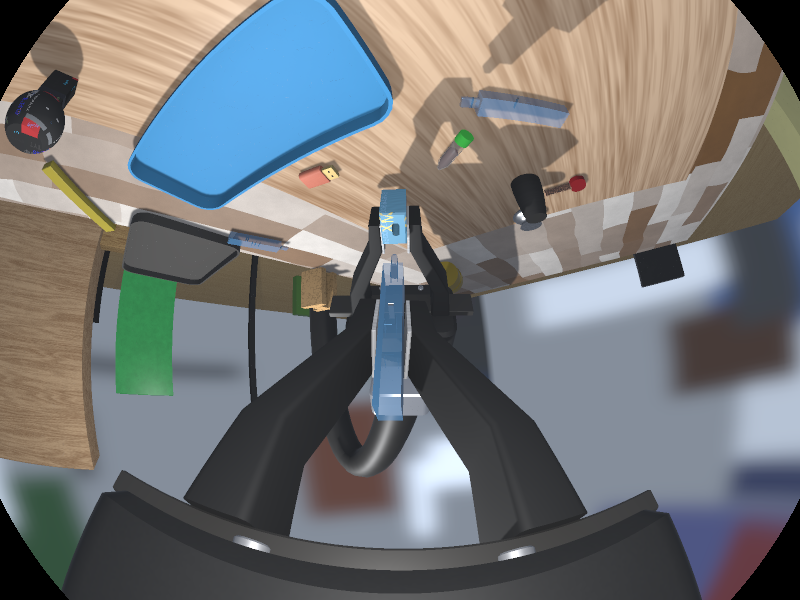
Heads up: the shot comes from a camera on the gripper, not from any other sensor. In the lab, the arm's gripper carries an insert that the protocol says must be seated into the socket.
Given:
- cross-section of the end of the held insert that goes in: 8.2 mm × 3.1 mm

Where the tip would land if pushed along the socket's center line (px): (395, 232)

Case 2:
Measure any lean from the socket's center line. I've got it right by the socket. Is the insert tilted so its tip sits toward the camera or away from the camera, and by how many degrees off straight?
Tip away from the camera, 7°

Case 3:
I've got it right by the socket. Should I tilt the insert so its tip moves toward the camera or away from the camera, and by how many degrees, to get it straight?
Tip toward the camera, 7°
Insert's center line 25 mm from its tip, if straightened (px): (393, 301)

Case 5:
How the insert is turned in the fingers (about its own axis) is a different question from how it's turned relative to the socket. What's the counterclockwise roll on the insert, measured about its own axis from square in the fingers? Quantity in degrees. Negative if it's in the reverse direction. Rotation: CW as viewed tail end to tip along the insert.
6

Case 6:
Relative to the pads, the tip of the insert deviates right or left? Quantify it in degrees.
0°

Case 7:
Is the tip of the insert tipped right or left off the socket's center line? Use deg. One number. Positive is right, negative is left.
0
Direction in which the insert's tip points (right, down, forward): [0.01, -0.74, 0.68]
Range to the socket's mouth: 15.2 cm
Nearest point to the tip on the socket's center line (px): (394, 257)

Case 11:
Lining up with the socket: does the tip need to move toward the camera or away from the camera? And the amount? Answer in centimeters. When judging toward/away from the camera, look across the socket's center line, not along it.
Toward, 0.2 cm

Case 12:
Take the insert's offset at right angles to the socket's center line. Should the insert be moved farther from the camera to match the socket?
No
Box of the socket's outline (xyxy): [391, 223, 399, 235]
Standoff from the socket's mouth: 2.1 cm
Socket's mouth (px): (395, 229)
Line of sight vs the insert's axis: 39°
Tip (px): (394, 260)
